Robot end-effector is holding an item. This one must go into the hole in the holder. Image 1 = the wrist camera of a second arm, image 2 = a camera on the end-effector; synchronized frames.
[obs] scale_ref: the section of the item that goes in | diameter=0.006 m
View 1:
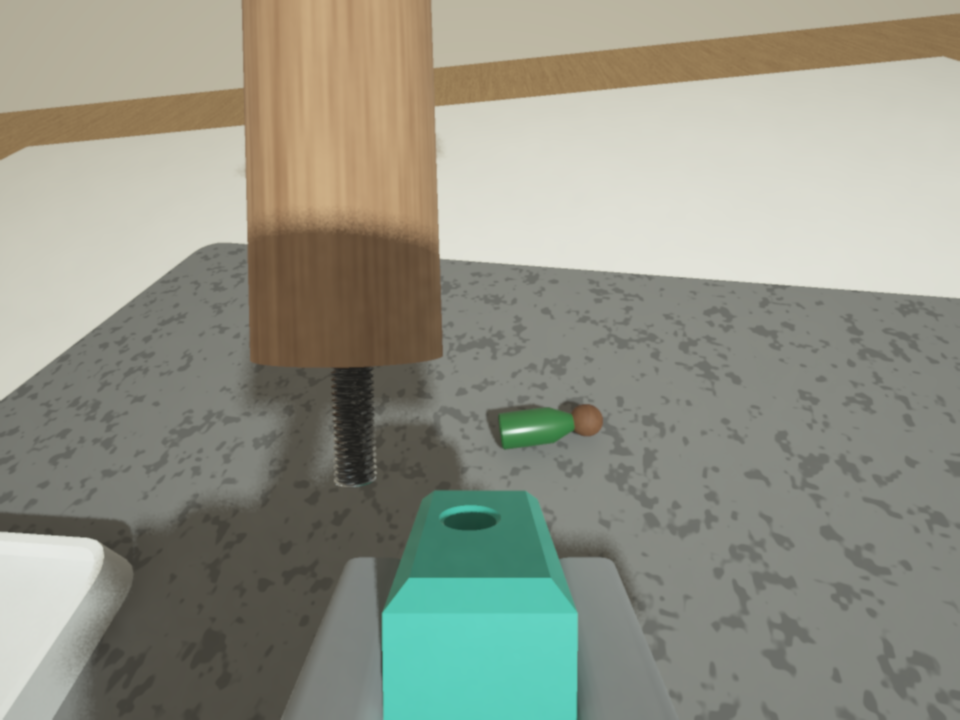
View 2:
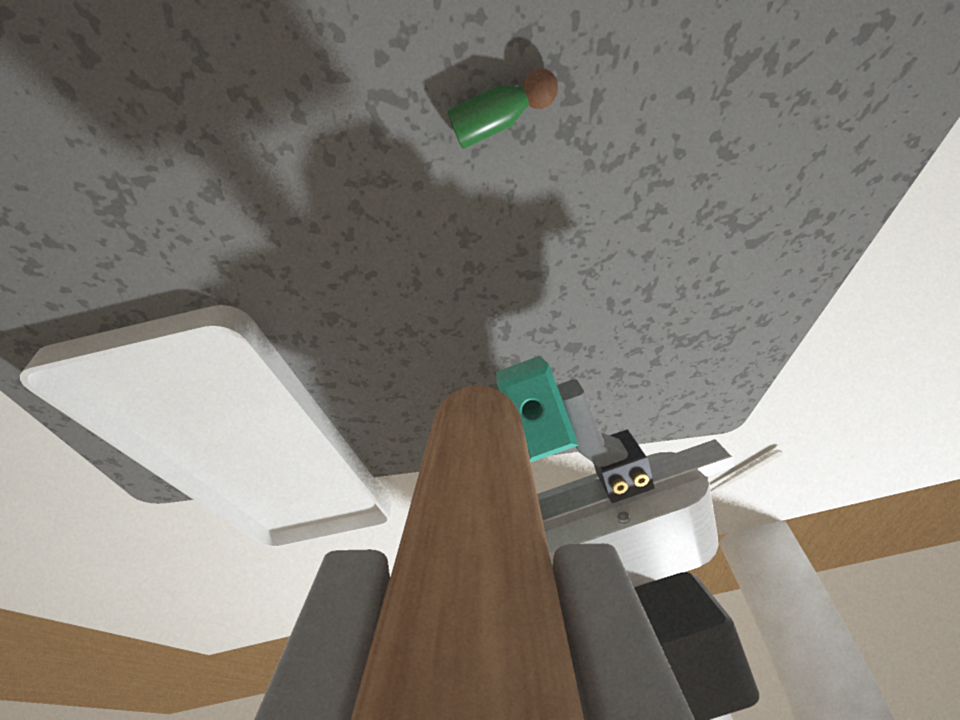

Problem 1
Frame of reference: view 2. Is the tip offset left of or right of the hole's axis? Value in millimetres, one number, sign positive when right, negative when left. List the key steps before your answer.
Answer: Tip at (478, 412), hole at (532, 410)
Gap along the axis ≈ 2.9 mm
Pushed straight in, it lands at (478, 410)
Its miss has a component of 54.0 px left
Scale that way ≈ 3.05 px/mm
Offset = 54.0 / 3.05 = 17.7 mm
Final answer: -17.7
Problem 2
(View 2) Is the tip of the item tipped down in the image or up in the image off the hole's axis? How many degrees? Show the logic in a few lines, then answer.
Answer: Tip at (478, 412)
50 mm back along its center line: (476, 475)
If it were straight, that would be at (471, 464)
The difference has a component of 11.3 px down in the image
At about 4.56 px/mm, that's 11.3 / 4.56 = 2.5 mm
Its tail end leans asin(2.5 / 50) = 3° that way, so its tip points up in the image
Final answer: Up, 3°
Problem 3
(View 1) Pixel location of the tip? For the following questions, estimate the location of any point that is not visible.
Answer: (355, 480)
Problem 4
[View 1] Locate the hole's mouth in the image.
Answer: (470, 517)
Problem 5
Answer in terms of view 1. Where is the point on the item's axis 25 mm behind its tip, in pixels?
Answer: (350, 305)
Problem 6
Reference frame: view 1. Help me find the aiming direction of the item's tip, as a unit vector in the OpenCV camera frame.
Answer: [0.00, 0.99, 0.11]
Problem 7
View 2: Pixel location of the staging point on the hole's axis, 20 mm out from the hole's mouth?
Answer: (538, 425)
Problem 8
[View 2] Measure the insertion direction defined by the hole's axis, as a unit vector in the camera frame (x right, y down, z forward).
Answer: [0.03, -0.10, 0.99]
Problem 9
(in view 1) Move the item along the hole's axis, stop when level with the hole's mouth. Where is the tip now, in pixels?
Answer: (355, 499)
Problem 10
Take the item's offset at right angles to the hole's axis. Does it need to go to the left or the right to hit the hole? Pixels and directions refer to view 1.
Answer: right
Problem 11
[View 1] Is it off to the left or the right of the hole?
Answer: left
